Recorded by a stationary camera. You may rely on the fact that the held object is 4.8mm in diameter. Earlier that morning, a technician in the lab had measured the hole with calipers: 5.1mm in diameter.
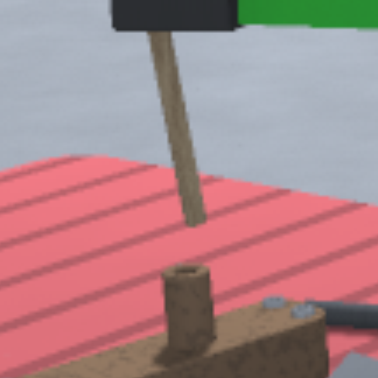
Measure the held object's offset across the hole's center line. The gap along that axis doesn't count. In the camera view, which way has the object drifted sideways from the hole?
To the right

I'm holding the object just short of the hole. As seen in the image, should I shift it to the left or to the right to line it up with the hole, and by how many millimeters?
To the left, 3.2 mm

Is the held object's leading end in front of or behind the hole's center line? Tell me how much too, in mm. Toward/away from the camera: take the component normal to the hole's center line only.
Unclear from this view: somewhere between 4.0 mm in front and 7.0 mm behind. A closer look or another angle would help.

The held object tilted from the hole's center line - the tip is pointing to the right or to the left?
Right

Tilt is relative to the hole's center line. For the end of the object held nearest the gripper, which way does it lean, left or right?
left

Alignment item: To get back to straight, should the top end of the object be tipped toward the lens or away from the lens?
The top end should be tipped 10° away from the lens.

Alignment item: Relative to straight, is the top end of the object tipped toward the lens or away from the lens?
The top end is tipped 10° toward the lens.
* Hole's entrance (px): (185, 270)
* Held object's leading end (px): (195, 221)
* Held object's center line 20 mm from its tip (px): (179, 136)
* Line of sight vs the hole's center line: 73°
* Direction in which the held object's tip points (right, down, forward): [0.11, 0.88, 0.46]
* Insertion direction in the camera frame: [0.06, 0.95, 0.29]
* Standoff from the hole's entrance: 10.9 mm
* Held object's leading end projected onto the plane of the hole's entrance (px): (200, 270)
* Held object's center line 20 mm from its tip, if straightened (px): (187, 129)
